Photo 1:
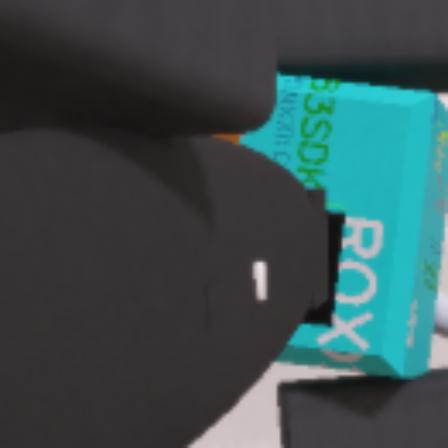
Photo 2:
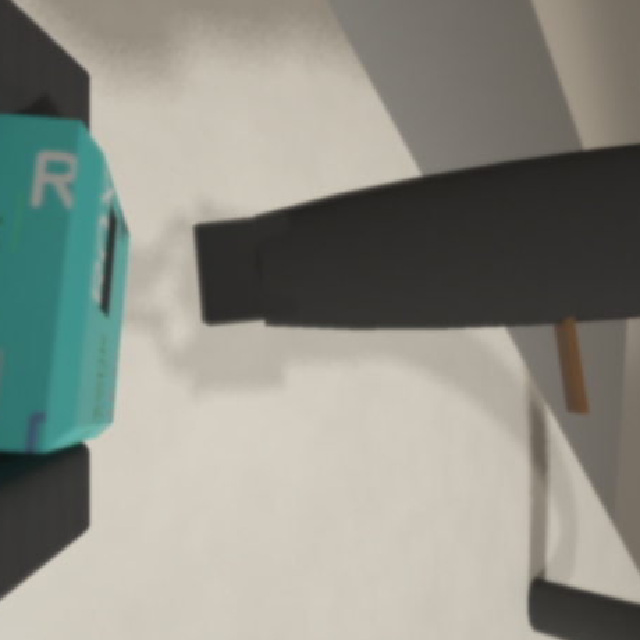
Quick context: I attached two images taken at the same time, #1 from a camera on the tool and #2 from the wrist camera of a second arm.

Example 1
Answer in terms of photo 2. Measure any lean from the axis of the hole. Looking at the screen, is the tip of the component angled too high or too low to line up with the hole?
Too low
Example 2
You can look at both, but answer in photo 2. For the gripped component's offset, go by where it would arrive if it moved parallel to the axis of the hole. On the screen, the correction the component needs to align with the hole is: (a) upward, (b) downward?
(a) upward
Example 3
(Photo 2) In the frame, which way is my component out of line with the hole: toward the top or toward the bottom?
bottom
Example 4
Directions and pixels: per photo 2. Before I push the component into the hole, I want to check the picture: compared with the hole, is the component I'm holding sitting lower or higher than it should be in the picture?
lower
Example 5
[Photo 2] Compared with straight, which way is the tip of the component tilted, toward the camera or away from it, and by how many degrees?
Away from the camera, 5°
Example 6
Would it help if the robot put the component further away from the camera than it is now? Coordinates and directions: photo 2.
Yes
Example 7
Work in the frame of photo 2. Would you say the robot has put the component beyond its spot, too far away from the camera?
No
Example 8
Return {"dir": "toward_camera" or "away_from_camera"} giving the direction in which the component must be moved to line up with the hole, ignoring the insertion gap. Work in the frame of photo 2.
{"dir": "away_from_camera"}
